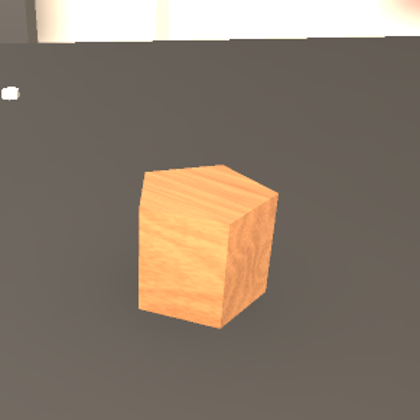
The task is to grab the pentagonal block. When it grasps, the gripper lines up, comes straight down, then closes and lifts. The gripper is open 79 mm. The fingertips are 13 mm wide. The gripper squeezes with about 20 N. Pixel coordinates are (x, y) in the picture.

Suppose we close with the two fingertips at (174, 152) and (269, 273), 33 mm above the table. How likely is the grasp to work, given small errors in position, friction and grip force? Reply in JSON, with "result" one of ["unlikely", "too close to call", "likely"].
{"result": "too close to call"}
